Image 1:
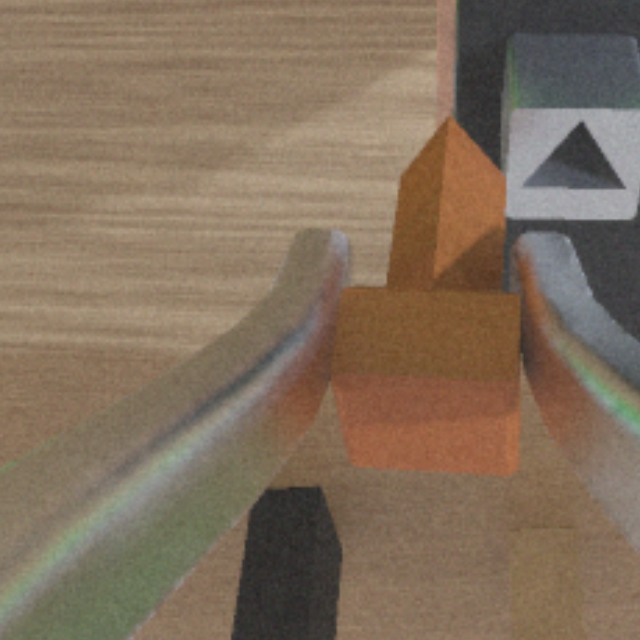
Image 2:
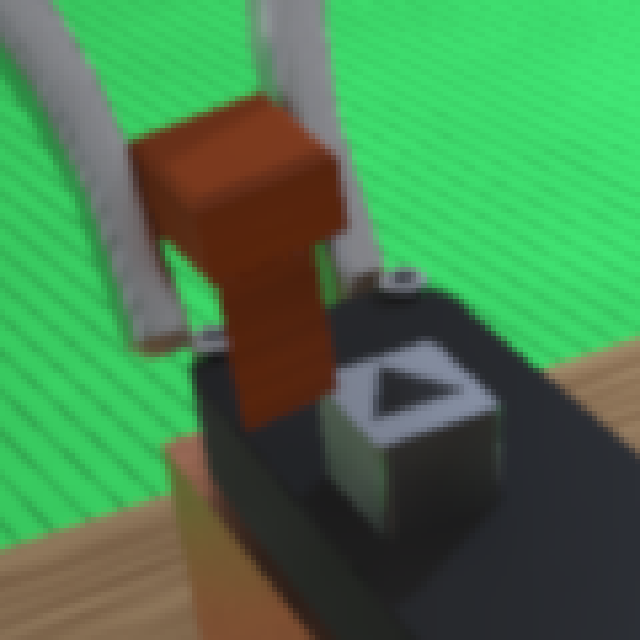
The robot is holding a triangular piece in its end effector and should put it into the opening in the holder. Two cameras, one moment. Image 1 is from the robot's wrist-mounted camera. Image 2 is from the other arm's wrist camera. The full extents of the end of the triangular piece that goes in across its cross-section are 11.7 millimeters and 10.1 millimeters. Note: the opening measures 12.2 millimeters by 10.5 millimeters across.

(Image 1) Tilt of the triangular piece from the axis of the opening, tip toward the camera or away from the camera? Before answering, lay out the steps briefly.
If it were straight, the triangular piece would be seen about 44° from end-on
It's seen about 50° from end-on
Its rear end leans 50 - 44 = 6° away from the camera, so its tip points toward the camera
Answer: toward
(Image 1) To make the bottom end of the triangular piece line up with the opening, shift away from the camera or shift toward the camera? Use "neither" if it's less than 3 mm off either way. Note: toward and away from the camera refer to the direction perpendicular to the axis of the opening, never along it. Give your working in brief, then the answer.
Image 1: tip at (452, 155), opening at (575, 166)
Image 2: tip at (278, 397), opening at (405, 391)
Let g be the gap along the axis, d the offset away from image 1's camera, and s the offset to the right in image 1
s ≈ -13.4 mm
In image 1 it looks -2.6 mm out along the axis: 0.71 g + 0.71 d + 0.05 s = -2.6
In image 2 it looks 0.7 mm out along the axis: 0.85 g - 0.45 d + 0.26 s = 0.7
Solving: g = 2.3 mm, d = -5.0 mm
Answer: away
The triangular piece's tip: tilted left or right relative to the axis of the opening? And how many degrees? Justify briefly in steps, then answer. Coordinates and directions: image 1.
Tip at (452, 155)
30 mm back along its center line: (428, 416)
If it were straight, that would be at (453, 399)
The difference has a component of 27.6 px left
At about 11.47 px/mm, that's 27.6 / 11.47 = 2.4 mm
Its rear end leans asin(2.4 / 30) = 5° that way, so its tip points right
Answer: right, 5°
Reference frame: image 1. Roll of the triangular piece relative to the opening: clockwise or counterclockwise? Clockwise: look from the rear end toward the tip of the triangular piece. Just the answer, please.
counterclockwise
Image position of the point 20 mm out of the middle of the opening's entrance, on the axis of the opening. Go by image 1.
(595, 312)
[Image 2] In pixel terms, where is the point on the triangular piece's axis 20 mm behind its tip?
(248, 243)
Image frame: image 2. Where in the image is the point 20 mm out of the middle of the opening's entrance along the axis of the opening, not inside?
(390, 229)
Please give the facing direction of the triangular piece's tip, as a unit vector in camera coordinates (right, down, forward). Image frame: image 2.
[0.07, 0.69, 0.72]
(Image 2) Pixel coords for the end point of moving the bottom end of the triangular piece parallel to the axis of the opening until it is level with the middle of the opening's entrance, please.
(281, 414)
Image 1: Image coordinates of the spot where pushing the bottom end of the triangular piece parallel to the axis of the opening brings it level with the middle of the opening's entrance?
(452, 141)
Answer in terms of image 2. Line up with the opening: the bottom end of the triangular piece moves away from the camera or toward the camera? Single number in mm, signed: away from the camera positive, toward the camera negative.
1.8
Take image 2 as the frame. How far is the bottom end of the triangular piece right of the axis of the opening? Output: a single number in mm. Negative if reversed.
-14.2
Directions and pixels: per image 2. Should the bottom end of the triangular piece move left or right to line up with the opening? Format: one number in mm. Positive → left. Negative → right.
-14.2
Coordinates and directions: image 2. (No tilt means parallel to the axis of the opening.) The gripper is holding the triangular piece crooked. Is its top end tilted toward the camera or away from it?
toward
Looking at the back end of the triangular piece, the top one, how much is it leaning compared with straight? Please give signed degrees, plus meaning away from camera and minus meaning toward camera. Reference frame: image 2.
-7°
